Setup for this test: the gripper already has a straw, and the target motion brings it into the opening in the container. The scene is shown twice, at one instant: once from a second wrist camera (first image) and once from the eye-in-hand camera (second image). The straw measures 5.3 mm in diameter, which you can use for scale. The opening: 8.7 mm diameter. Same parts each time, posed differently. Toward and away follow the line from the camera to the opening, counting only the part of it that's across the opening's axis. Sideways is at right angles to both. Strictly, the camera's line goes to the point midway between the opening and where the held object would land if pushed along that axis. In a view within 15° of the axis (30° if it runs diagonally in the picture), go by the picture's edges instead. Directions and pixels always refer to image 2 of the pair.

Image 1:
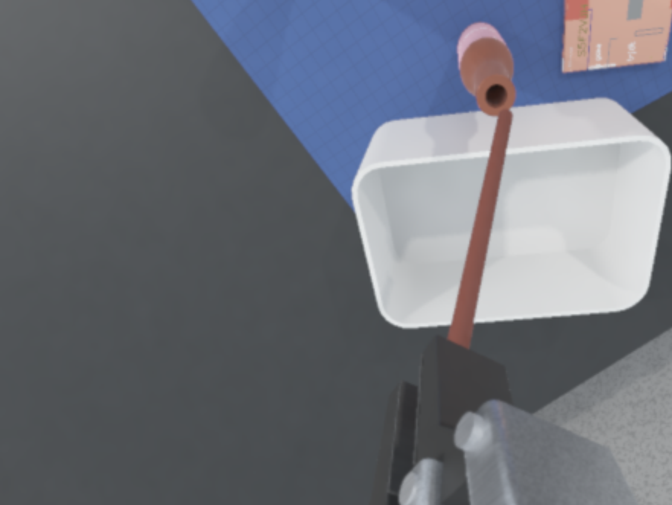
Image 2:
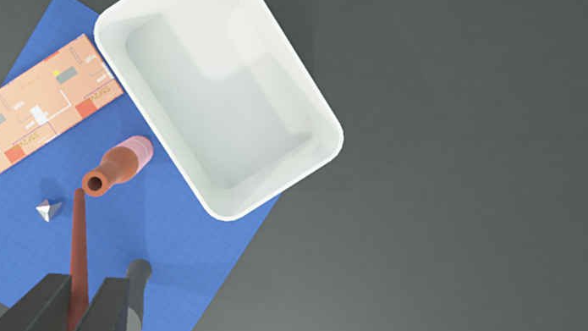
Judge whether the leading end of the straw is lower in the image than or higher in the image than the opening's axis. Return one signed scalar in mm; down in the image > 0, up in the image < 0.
-2

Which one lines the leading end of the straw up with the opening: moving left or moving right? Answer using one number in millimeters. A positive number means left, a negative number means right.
0

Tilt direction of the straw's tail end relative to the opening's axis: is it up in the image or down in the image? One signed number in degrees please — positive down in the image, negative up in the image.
2

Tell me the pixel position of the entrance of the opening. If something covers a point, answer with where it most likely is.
(94, 183)

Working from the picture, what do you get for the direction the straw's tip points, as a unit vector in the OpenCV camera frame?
[-0.34, -0.11, 0.93]

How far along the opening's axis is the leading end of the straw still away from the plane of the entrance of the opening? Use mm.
25 mm

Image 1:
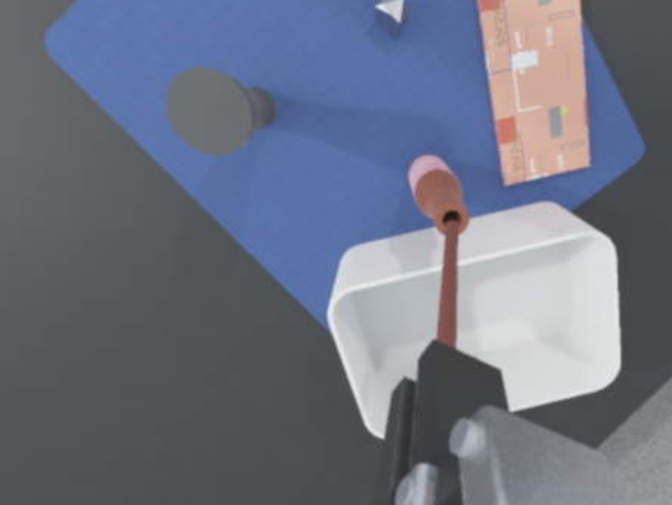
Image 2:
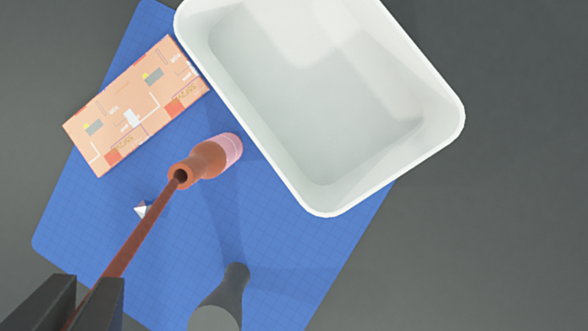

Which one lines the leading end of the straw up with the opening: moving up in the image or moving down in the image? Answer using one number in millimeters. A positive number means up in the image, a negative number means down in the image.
1

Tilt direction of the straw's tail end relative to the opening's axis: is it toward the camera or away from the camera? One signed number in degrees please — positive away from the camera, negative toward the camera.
-4

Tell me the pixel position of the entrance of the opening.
(180, 176)

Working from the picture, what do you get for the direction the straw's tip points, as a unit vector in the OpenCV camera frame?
[0.09, -0.15, 0.98]

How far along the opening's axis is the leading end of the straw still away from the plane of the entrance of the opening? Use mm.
11 mm

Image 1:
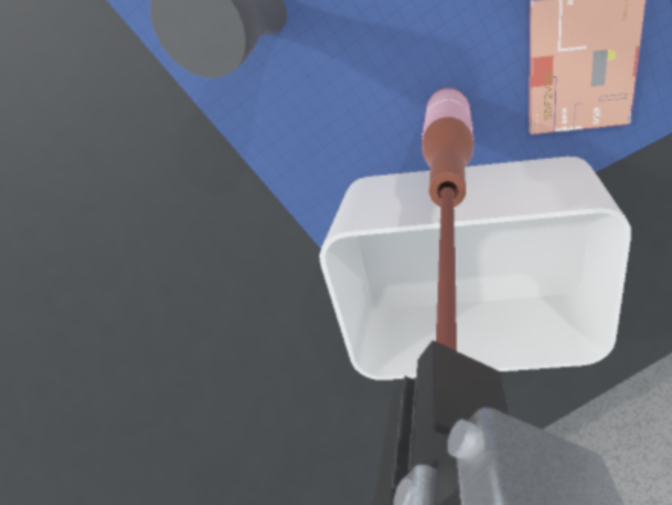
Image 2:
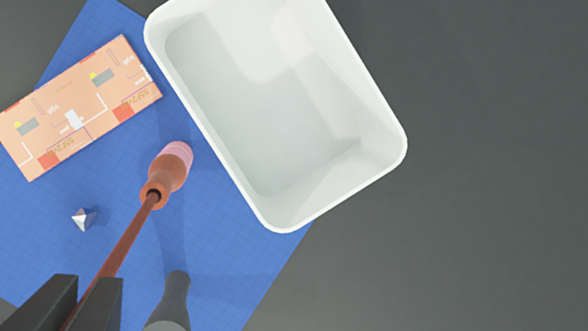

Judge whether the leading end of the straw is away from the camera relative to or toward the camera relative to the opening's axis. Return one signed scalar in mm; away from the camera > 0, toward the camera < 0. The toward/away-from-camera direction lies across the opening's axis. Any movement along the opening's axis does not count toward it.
0

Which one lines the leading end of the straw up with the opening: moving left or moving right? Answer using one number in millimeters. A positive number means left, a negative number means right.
0

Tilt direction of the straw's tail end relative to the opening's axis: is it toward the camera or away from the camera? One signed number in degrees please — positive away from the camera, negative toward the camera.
0

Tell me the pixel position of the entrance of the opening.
(153, 196)

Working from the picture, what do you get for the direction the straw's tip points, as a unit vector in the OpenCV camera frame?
[-0.01, -0.08, 1.00]

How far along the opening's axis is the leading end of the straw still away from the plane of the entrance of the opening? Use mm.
2 mm

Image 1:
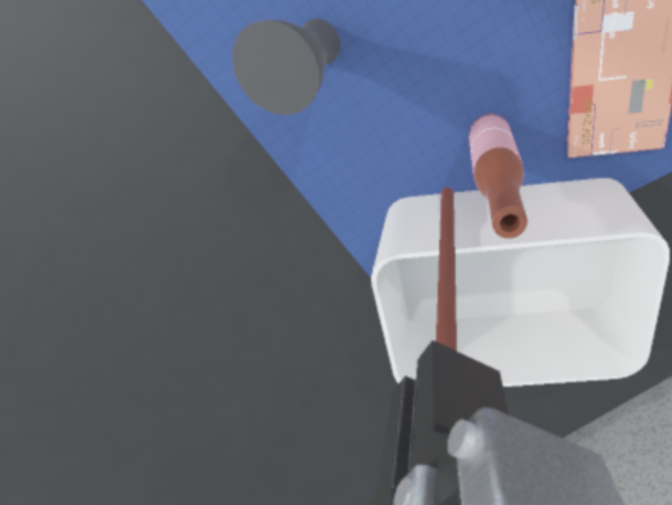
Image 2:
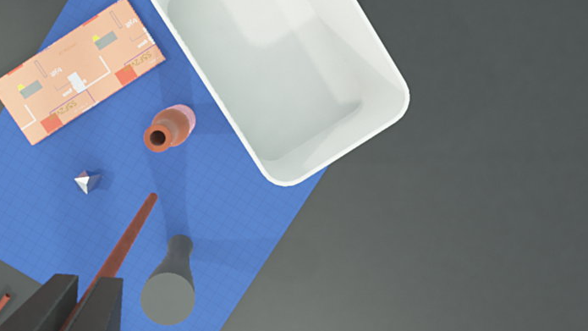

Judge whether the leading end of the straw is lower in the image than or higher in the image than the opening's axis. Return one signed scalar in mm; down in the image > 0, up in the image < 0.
31

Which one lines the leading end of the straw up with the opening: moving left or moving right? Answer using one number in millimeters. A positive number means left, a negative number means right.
-2

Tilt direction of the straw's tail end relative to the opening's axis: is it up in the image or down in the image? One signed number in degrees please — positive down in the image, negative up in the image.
0

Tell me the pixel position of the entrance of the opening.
(157, 138)

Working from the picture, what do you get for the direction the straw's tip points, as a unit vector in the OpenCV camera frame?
[-0.01, -0.08, 1.00]

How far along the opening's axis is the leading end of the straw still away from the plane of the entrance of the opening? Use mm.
6 mm

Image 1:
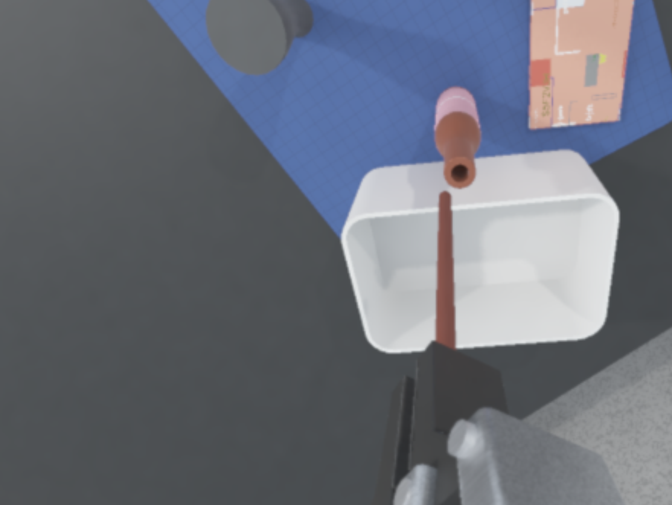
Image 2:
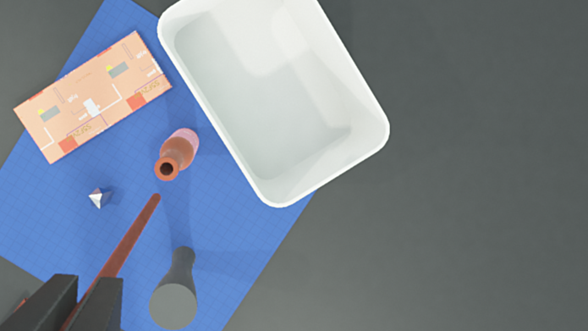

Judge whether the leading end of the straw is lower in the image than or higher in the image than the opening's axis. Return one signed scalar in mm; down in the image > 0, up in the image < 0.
8

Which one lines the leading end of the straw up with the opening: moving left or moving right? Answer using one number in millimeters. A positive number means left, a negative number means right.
0

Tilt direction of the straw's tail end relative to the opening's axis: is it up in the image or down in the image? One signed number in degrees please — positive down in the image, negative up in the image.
0

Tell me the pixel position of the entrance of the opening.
(166, 168)

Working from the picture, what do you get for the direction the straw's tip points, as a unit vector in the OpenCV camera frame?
[0.00, -0.08, 1.00]

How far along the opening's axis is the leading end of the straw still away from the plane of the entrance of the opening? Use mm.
37 mm

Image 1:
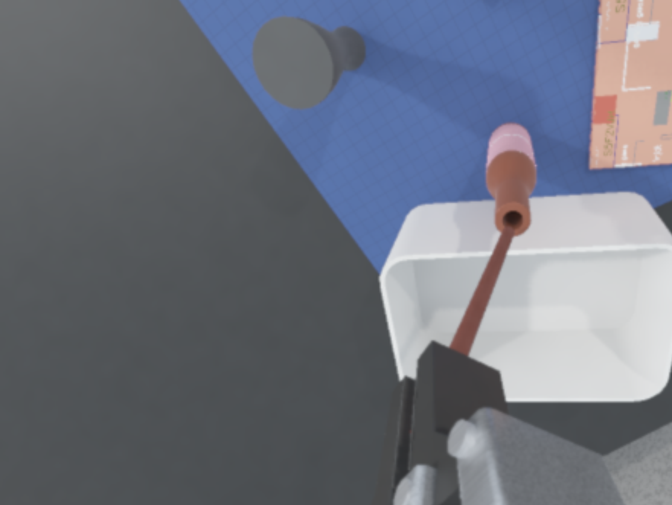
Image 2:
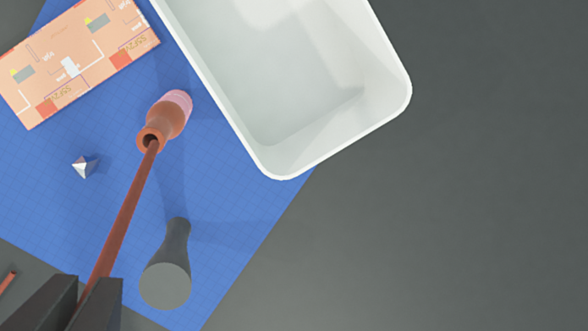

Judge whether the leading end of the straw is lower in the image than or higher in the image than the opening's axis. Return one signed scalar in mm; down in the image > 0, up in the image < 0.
0

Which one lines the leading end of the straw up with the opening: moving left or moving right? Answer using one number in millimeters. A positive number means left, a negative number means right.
3

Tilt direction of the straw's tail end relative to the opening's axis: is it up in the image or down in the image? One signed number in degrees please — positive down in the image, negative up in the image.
10

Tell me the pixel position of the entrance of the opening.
(150, 141)

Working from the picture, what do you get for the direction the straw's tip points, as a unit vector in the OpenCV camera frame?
[0.01, -0.35, 0.94]

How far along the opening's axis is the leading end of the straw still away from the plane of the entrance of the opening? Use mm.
6 mm
